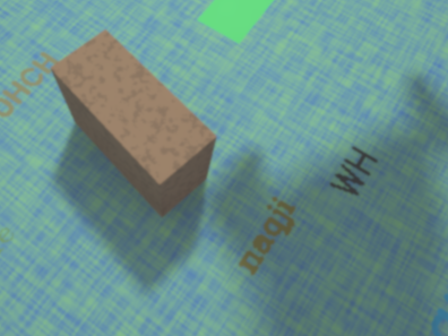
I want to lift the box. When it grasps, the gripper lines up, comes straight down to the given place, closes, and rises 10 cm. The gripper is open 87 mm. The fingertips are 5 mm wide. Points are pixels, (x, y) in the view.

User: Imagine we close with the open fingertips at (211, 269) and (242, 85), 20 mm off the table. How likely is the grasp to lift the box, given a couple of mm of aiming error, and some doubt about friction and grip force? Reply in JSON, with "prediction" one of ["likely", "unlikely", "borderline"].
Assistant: {"prediction": "unlikely"}
